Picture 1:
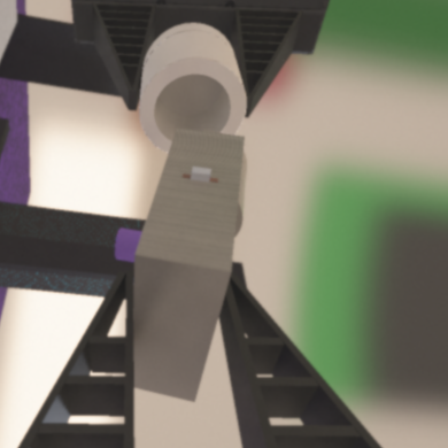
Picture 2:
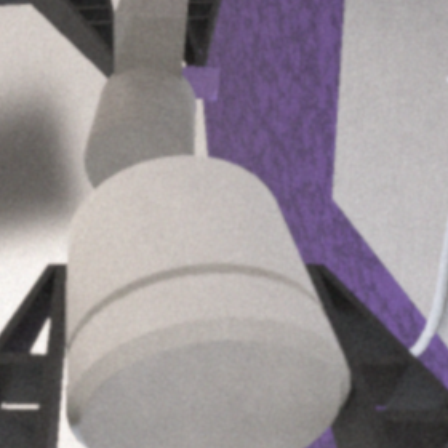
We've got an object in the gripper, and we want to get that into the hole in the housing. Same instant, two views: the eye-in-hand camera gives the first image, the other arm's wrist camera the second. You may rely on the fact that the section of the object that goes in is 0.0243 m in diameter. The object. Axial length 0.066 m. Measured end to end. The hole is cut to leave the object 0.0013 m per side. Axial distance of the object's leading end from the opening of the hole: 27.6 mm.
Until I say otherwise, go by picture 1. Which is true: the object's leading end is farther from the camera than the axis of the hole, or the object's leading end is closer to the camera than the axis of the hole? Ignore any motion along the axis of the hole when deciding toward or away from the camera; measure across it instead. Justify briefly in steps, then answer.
Picture 1: tip at (206, 164), hole at (191, 112)
Picture 2: tip at (137, 168), hole at (173, 244)
Let g be the gap along the axis, d the offset away from picture 1's camera, and s the offset to the right in picture 1
s ≈ 3.1 mm
In picture 1 it looks 16.0 mm out along the axis: 0.46 g + 0.89 d - 0.02 s = 16.0
In picture 2 it looks 17.4 mm out along the axis: 0.69 g - 0.66 d + 0.3 s = 17.4
Solving: g = 27.5 mm, d = 3.8 mm
Answer: Farther
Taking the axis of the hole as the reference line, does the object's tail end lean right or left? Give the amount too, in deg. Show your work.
Tip at (206, 164)
50 mm back along its center line: (182, 284)
If it were straight, that would be at (221, 290)
The difference has a component of 38.5 px left
At about 4.44 px/mm, that's 38.5 / 4.44 = 8.7 mm
Its tail end leans asin(8.7 / 50) = 10° that way, so its tip points right
Answer: 10° left
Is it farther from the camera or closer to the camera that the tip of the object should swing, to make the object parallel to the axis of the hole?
Closer
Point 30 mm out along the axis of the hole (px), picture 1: (196, 160)
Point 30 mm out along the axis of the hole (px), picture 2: (154, 150)
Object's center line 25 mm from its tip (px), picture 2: (146, 110)
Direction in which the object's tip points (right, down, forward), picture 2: [-0.12, 0.67, -0.73]
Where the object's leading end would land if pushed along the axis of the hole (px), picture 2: (151, 257)
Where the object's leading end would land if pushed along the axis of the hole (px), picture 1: (201, 120)
